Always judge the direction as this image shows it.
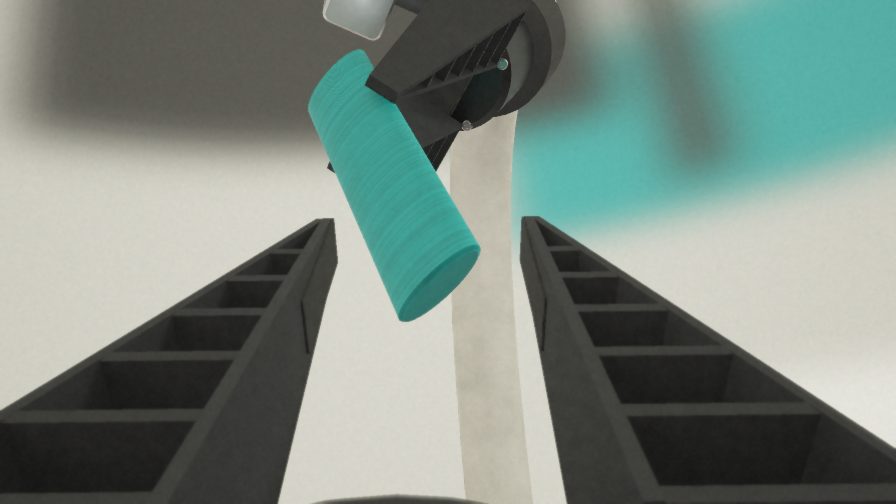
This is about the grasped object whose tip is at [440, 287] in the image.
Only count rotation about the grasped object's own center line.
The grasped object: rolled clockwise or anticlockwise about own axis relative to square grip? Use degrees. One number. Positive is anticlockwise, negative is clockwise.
-16
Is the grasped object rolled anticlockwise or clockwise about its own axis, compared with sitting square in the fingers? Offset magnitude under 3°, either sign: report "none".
clockwise
